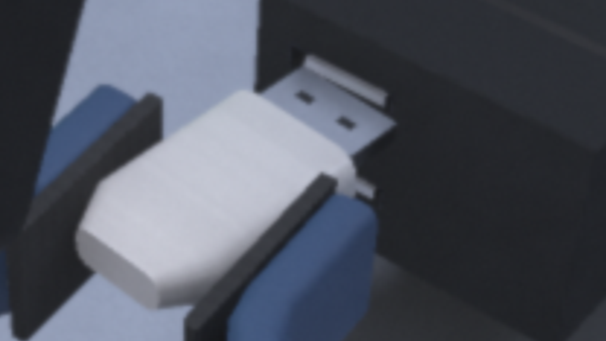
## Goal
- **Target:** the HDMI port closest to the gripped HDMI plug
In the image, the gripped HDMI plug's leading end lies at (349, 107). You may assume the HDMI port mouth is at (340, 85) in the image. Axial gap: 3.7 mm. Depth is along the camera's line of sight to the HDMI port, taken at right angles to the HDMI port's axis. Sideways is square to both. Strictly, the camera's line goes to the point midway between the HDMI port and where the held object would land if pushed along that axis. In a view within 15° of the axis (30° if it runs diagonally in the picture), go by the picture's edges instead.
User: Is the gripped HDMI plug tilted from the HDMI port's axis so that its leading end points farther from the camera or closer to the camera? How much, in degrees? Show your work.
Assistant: Leading end at (349, 107)
30 mm back along its center line: (163, 236)
If it were straight, that would be at (185, 251)
The difference has a component of 7.7 px farther from the camera
At about 5.24 px/mm, that's 7.7 / 5.24 = 1.5 mm
Its rear end leans asin(1.5 / 30) = 3° that way, so its leading end points closer to the camera
So: Closer, 3°
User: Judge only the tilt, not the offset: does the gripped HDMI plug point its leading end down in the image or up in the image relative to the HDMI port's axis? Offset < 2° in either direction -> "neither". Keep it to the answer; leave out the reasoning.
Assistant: Down
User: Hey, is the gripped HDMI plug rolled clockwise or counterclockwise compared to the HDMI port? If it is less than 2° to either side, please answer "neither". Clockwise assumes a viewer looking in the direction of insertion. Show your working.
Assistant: Across its leading end, its midline runs from (303, 79) to (396, 137)
Matched to the HDMI port, that would run from (303, 79) to (396, 137)
So it's rolled about 0°
So: neither
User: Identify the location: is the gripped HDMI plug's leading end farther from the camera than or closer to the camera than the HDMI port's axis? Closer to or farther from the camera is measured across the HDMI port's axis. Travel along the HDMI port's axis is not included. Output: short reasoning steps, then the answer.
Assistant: Leading end at (349, 107), HDMI port at (340, 85)
Gap along the axis ≈ 3.7 mm
Pushed straight in, it lands at (367, 91)
Its miss has a component of 17.0 px closer to the camera
Scale that way ≈ 5.65 px/mm
Offset = 17.0 / 5.65 = 3.0 mm
So: Closer
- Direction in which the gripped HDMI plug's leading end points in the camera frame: [0.71, -0.50, 0.50]
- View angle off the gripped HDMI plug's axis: 53°
